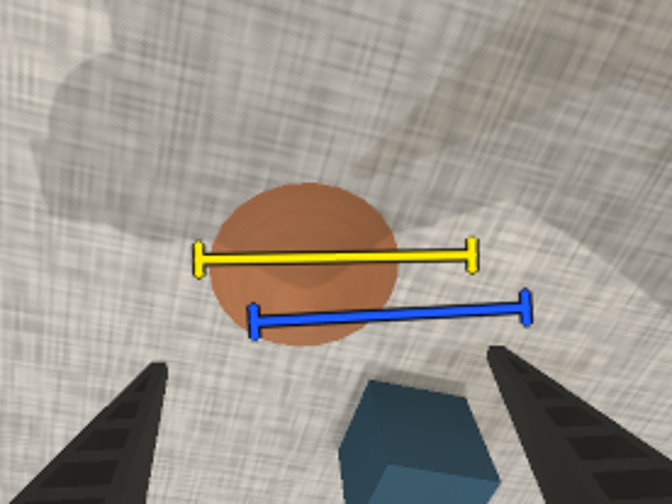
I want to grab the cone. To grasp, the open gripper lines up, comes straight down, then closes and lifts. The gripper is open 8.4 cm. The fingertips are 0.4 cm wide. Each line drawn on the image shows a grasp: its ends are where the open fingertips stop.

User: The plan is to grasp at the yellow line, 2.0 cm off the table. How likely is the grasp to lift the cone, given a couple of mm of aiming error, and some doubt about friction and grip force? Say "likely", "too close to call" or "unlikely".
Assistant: unlikely
